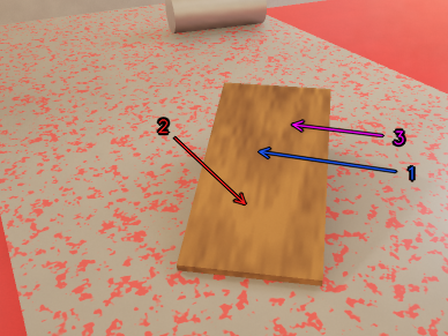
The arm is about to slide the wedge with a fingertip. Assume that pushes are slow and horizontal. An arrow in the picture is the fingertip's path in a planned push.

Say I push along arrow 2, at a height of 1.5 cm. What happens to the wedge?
It slides, and turns counterclockwise by about 30° (seen from above).
